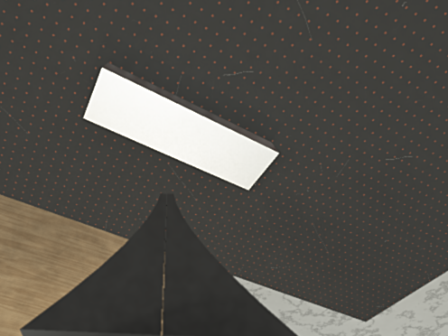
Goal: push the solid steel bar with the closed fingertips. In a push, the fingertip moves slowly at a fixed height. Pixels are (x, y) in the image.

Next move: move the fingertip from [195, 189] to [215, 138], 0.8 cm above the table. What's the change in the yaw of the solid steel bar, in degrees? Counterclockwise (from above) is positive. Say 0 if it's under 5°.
21
